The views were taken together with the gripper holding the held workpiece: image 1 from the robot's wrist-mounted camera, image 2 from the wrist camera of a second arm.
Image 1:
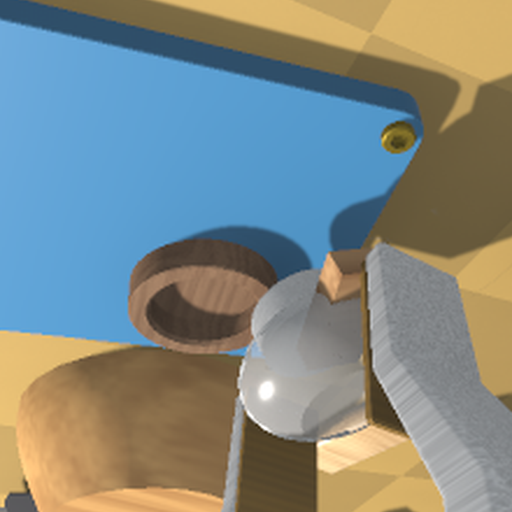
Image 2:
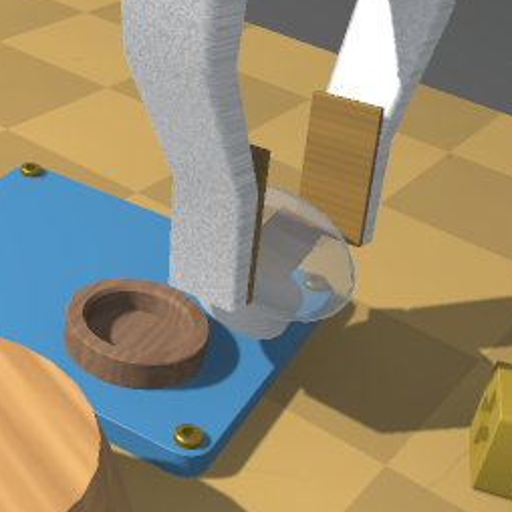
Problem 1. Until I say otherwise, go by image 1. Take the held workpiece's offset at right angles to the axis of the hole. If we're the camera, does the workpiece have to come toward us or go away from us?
away from us

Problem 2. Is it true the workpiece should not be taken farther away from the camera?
No

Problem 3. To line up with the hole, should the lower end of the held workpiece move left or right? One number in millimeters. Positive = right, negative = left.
-22.1

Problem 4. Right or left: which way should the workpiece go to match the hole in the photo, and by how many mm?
Left, 22.1 mm

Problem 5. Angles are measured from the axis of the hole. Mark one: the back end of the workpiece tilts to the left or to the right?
right

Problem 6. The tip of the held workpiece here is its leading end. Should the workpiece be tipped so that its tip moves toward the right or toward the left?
Its tip should move toward the right.

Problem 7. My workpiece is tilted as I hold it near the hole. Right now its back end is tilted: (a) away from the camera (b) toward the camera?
b
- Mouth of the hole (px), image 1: [205, 314]
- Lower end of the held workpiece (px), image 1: [301, 307]
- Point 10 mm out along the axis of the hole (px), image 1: [205, 350]
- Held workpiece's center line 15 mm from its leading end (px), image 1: [328, 357]
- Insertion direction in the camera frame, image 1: [-0.09, -0.82, 0.56]
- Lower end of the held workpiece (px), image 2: [236, 305]
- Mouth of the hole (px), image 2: [138, 317]
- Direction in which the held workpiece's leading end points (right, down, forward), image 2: [-0.40, 0.78, 0.48]
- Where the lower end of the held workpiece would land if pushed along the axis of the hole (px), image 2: [232, 322]
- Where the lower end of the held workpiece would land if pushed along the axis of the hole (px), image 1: [300, 289]

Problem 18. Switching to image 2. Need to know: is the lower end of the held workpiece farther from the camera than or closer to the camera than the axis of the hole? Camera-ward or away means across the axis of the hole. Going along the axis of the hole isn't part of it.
Farther

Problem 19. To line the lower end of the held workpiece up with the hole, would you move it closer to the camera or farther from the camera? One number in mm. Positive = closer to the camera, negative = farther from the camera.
6.6
